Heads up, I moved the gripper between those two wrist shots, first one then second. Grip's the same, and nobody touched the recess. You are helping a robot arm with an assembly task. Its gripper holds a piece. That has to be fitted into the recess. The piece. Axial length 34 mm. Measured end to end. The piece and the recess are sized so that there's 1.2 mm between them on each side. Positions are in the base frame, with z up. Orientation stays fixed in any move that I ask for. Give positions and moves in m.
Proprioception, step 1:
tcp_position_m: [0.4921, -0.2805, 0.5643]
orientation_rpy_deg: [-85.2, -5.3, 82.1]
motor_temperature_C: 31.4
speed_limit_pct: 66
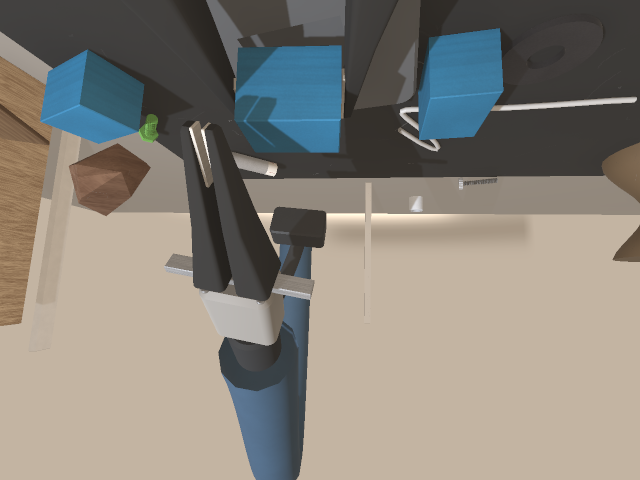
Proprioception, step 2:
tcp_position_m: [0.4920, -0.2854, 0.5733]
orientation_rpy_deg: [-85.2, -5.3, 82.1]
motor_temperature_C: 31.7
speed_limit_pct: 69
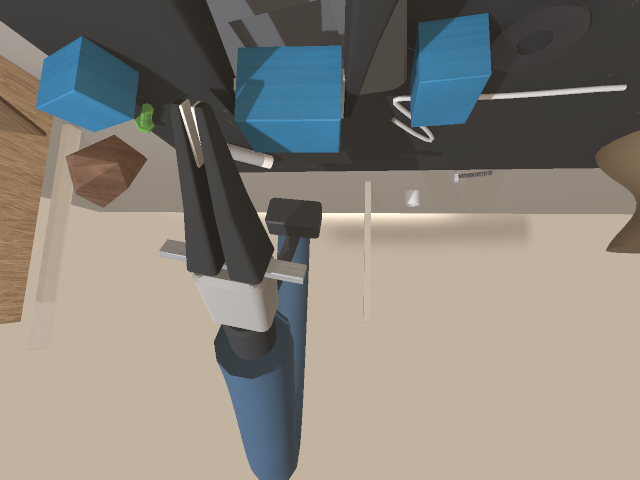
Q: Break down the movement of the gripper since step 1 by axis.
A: [-0.0001, -0.0049, 0.0090]
